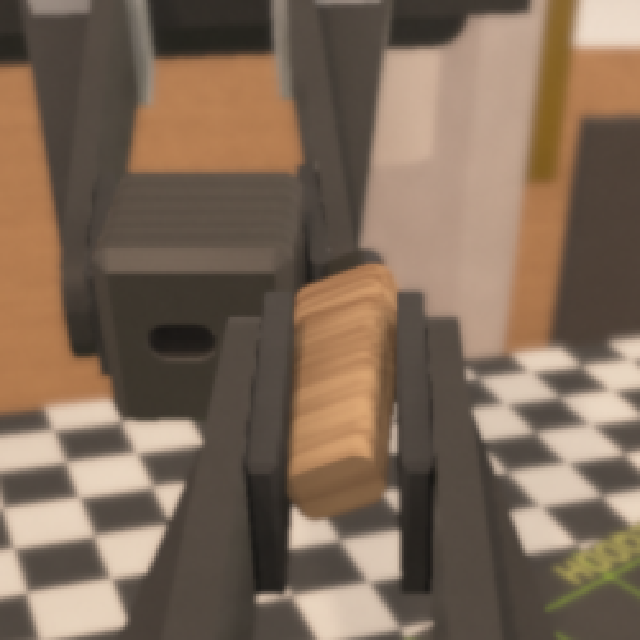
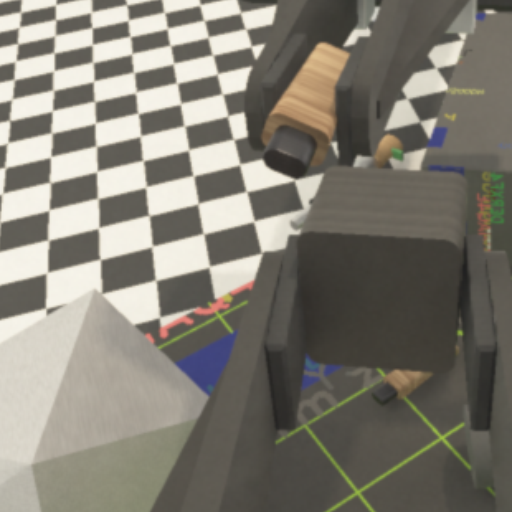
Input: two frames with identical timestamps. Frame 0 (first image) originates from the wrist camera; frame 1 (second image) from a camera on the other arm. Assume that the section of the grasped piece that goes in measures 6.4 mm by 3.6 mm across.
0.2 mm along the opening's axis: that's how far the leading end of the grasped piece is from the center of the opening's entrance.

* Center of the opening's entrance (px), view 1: (181, 342)
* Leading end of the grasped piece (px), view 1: (352, 269)
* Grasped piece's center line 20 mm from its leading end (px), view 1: (344, 382)
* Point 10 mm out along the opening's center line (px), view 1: (168, 402)
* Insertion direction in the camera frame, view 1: [-0.01, -0.61, 0.79]
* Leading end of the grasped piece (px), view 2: (284, 164)
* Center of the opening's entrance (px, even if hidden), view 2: (407, 225)
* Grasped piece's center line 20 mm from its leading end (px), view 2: (315, 98)
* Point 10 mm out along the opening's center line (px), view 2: (415, 190)
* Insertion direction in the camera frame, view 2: [-0.11, 0.61, -0.79]
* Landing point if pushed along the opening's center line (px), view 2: (283, 165)
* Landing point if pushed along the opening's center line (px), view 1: (352, 267)
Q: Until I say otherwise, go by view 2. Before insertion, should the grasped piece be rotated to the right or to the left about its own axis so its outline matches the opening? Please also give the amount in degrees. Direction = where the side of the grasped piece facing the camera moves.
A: Left, 22.5°
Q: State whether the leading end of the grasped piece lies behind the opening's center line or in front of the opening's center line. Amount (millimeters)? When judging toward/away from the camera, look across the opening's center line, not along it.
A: In front, 2 mm
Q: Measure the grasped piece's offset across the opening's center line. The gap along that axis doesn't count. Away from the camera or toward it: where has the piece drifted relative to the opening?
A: Toward it
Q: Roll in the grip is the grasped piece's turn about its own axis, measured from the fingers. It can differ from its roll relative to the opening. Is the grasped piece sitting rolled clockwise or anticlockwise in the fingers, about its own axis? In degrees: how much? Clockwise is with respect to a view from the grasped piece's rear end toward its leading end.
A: Anticlockwise, 22.4°
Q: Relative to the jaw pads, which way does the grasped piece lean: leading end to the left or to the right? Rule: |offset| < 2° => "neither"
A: neither
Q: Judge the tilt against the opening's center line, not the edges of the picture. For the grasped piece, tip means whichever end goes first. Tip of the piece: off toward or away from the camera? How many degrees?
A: Away, 2.9°
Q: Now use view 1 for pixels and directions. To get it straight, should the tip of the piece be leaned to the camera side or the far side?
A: Lean it 2.6° to the camera side.
